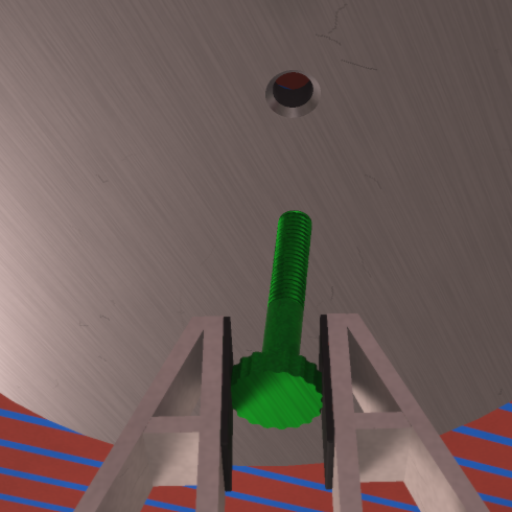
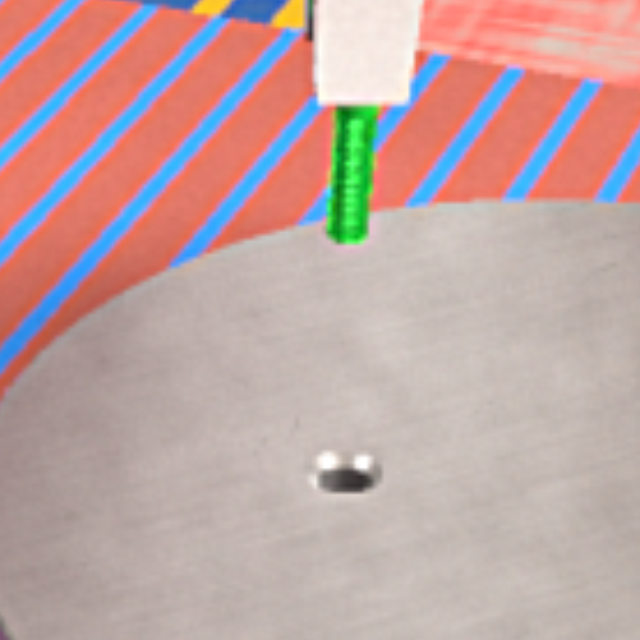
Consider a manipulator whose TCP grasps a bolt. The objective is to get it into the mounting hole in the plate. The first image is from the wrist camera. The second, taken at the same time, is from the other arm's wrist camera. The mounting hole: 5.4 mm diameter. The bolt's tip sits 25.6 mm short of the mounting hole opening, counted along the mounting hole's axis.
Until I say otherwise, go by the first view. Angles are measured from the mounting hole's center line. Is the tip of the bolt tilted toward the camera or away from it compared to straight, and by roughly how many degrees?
Toward the camera, 2°

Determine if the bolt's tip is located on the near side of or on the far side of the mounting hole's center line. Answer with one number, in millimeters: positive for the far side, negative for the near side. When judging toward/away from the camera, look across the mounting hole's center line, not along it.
-0.5

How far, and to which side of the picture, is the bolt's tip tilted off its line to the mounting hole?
6° to the right

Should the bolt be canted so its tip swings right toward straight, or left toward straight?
Left
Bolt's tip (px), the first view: [295, 222]
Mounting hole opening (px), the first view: [293, 94]
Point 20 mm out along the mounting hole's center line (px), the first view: [297, 194]
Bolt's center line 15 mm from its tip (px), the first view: [284, 320]
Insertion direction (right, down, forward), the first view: [-0.02, -0.77, 0.63]
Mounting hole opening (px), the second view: [344, 472]
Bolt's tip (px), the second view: [346, 233]
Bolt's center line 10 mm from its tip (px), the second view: [354, 140]
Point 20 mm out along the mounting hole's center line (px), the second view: [350, 285]
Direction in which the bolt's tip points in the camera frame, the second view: [-0.04, 0.85, 0.52]
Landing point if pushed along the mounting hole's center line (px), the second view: [339, 475]
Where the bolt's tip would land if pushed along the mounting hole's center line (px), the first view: [290, 90]

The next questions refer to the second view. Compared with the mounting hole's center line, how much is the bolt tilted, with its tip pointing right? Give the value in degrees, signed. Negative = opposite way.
-3

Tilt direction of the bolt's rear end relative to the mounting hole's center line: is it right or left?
Right

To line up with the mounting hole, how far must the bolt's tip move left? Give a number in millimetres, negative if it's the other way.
-0.5

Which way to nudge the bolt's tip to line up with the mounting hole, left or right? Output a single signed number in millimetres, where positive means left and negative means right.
-0.5
